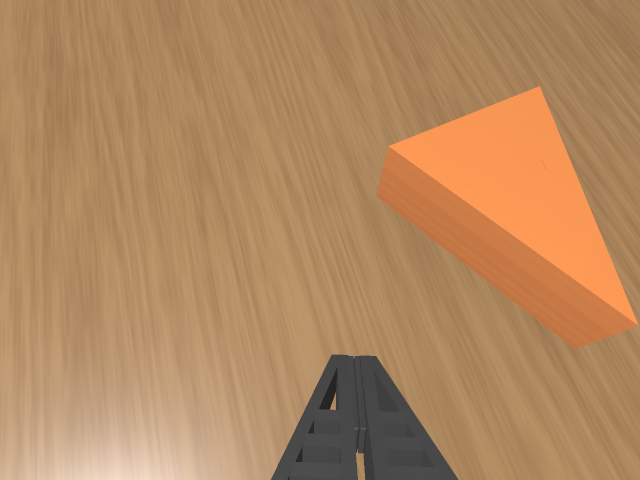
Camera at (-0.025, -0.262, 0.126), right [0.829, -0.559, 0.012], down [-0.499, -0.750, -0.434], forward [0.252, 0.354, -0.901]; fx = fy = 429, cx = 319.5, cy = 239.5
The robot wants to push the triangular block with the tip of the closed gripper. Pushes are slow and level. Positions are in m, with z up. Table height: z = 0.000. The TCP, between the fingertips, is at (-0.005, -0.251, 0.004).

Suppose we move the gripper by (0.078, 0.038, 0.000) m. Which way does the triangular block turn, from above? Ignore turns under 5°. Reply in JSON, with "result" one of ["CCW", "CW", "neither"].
{"result": "CW"}

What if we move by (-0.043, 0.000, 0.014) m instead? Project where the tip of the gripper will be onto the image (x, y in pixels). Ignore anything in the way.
(200, 467)

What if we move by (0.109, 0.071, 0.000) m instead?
(467, 58)

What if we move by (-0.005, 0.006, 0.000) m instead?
(325, 360)
